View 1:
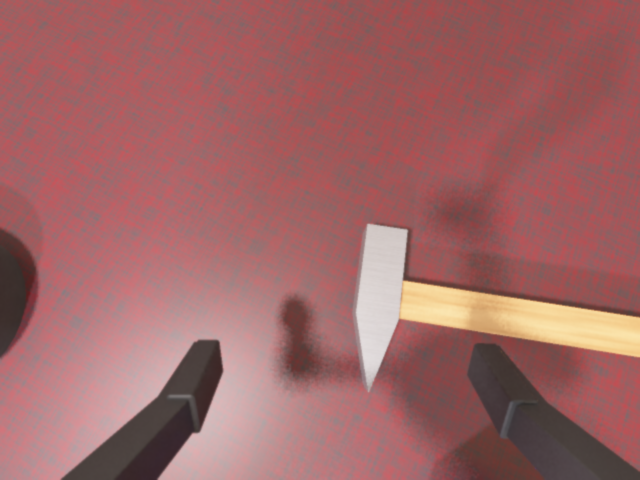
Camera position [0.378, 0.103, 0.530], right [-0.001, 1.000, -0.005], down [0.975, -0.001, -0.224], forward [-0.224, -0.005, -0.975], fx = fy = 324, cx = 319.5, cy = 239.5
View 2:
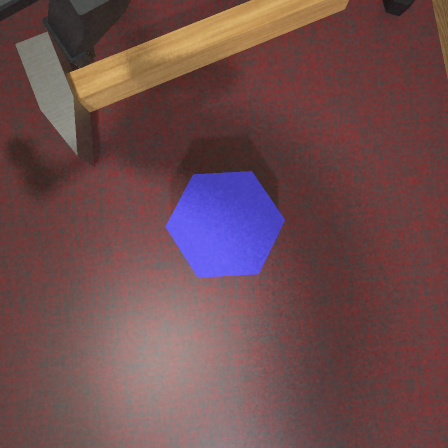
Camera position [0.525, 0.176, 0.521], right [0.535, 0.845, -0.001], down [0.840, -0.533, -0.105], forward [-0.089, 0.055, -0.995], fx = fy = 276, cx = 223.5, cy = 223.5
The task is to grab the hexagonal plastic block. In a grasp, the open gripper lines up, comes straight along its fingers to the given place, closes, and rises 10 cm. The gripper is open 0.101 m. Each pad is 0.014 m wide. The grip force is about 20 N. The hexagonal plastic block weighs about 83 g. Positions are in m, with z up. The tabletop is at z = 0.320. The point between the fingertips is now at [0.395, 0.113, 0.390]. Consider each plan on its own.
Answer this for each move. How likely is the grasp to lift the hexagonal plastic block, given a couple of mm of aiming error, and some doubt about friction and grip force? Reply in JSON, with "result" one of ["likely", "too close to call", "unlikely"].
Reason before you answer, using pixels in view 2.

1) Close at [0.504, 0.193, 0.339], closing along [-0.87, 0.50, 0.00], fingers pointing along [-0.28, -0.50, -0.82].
Open fingertips: [225, 138] and [233, 289]
Their height above the table: 0.019 m
Way in: clear.
The fingers overlap it by 0.010 m from their tips.
Width at the pads: 0.067 m
Once gripped, the pads press on it head-on.
Weight: about 83 g
Center of mass: [225, 225]
The pads can hold that.
Answer: {"result": "likely"}

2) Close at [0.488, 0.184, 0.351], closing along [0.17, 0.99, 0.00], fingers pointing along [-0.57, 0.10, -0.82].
Open fingertips: [127, 226] and [277, 164]
Their height above the table: 0.031 m
Way in: clear.
Between the pads: nothing. They close 0.005 m short of it.
Answer: {"result": "unlikely"}

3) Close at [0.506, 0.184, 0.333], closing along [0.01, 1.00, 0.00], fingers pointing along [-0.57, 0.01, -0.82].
Open fingertips: [156, 261] and [281, 184]
Their height above the table: 0.013 m
Way in: clear.
The fingers overlap it by 0.017 m from their tips.
Width at the pads: 0.067 m
Once gripped, the pads press on it head-on.
Weight: about 83 g
Center of mass: [225, 225]
The pads can hold that.
Answer: {"result": "likely"}

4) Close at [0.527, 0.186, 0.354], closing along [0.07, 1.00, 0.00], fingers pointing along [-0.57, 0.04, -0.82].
Open fingertips: [166, 287] and [313, 207]
Their height above the table: 0.034 m
Way in: clear.
Between the pads: nothing. They close 0.008 m short of it.
Answer: {"result": "unlikely"}

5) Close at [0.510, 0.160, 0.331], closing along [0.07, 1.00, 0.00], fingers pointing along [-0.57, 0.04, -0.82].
Open fingertips: [126, 282] and [257, 212]
Their height above the table: 0.011 m
Way in: a finger hits the hexagonal plastic block at [275, 233].
Answer: {"result": "unlikely"}

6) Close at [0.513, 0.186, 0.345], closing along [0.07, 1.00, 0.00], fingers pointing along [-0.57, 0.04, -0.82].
Open fingertips: [157, 265] and [296, 190]
Their height above the table: 0.025 m
Way in: clear.
The fingers overlap it by 0.003 m from their tips.
Width at the pads: 0.067 m
Once gripped, the pads press on it about 5° from head-on.
Weight: about 83 g
Center of mass: [225, 225]
The pads can hold that.
Answer: {"result": "likely"}

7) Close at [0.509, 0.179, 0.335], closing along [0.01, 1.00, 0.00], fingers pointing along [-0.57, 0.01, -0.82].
Open fingertips: [151, 270] and [278, 191]
Their height above the table: 0.015 m
Way in: clear.
The fingers overlap it by 0.015 m from their tips.
Width at the pads: 0.067 m
Once gripped, the pads press on it head-on.
Weight: about 83 g
Center of mass: [225, 225]
The pads can hold that.
Answer: {"result": "likely"}

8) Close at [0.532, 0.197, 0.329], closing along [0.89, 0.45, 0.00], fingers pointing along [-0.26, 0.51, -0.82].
Open fingertips: [193, 207] and [319, 281]
Their height above the table: 0.009 m
Way in: a finger hits the hexagonal plastic block at [166, 224].
Answer: {"result": "unlikely"}
